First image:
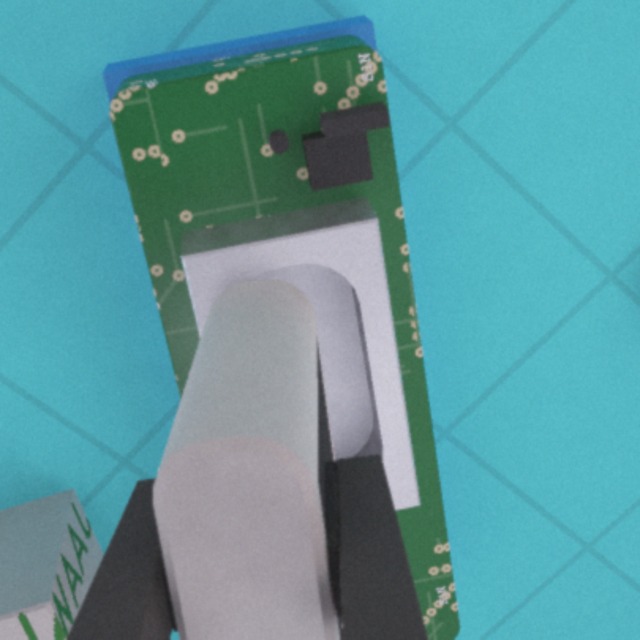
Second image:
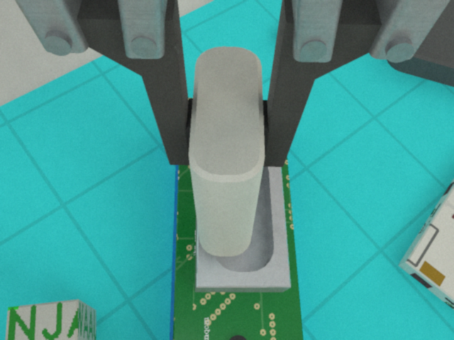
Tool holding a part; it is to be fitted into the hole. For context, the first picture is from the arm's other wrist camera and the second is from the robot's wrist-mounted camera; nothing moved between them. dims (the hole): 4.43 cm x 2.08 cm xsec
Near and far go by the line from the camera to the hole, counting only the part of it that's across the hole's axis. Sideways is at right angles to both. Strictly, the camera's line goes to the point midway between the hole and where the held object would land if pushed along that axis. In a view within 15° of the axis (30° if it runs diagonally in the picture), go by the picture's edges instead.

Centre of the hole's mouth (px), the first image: (309, 390)
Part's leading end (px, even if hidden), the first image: (273, 397)
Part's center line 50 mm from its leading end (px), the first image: (252, 614)
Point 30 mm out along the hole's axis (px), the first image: (334, 510)
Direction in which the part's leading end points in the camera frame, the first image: [0.02, -0.25, 0.97]
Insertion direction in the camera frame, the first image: [-0.09, -0.33, 0.94]
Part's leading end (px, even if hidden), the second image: (225, 200)
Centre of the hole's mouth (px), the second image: (241, 206)
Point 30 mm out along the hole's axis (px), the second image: (257, 171)
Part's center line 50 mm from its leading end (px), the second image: (227, 105)
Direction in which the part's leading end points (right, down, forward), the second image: [-0.01, 0.51, 0.86]
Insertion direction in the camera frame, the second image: [-0.11, 0.41, 0.90]
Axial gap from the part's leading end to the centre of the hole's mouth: 2.4 mm
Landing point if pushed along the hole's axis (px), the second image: (225, 202)
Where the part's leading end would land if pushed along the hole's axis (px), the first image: (272, 389)

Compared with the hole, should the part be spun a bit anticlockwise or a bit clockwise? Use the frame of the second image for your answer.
anticlockwise

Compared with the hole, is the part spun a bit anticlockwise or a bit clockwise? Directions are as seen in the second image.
clockwise

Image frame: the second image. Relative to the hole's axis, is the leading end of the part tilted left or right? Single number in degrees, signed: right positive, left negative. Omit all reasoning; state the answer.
8

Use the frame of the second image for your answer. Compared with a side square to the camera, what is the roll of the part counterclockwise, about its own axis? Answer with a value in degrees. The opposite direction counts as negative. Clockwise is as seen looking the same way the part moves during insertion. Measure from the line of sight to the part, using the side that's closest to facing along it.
0

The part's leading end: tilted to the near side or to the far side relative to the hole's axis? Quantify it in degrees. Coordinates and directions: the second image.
Near side, 4°

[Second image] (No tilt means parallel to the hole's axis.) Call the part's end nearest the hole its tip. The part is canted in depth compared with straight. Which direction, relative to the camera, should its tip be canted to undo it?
Away from the camera

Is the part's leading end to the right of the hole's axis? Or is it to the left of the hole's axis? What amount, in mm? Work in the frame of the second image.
Left, 5.9 mm

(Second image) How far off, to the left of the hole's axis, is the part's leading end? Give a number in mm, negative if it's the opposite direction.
5.9
